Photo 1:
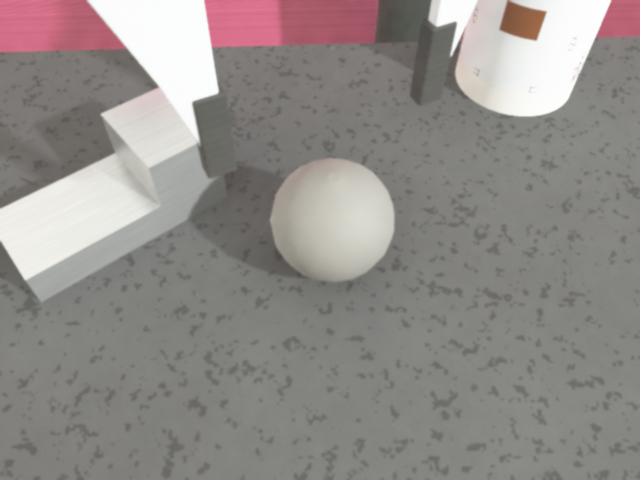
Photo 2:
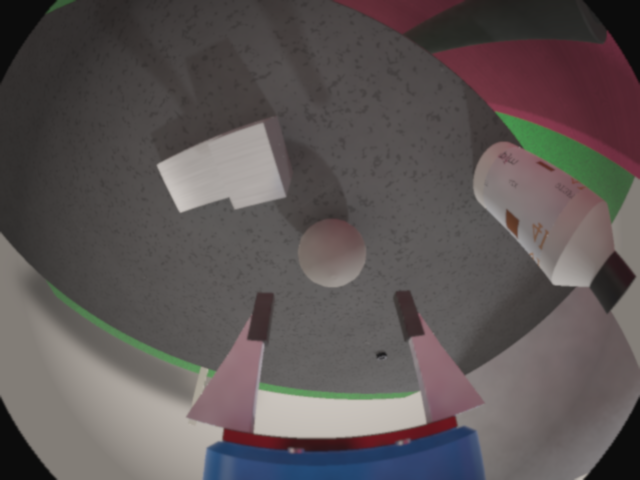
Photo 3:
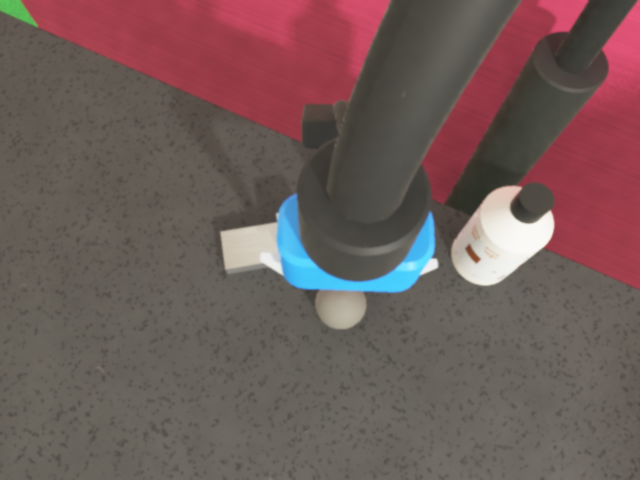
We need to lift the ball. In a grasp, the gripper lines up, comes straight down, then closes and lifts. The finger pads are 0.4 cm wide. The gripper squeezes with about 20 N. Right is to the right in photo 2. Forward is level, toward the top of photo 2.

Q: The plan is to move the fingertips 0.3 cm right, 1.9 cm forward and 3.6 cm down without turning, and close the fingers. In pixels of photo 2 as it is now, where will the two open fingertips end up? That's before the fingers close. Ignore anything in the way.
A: [283, 232] and [390, 232]

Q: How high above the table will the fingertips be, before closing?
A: 3.2 cm

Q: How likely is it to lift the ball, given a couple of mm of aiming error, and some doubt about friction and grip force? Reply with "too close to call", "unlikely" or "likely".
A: unlikely
